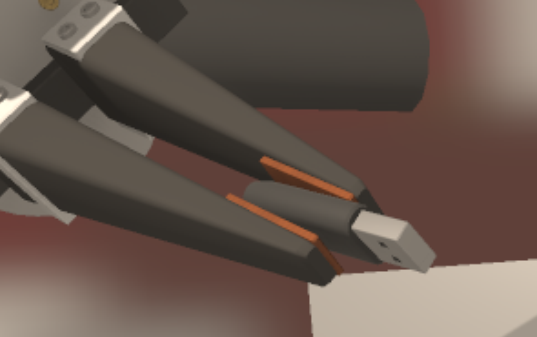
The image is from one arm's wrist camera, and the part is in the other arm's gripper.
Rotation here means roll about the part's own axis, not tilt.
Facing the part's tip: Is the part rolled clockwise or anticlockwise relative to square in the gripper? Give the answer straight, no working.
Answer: anticlockwise

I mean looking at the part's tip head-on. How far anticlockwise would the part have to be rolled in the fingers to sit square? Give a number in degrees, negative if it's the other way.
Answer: -6

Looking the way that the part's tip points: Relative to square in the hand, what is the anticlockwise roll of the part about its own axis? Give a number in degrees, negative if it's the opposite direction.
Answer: -6

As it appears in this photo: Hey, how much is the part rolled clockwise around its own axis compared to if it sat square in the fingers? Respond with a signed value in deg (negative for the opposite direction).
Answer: -6
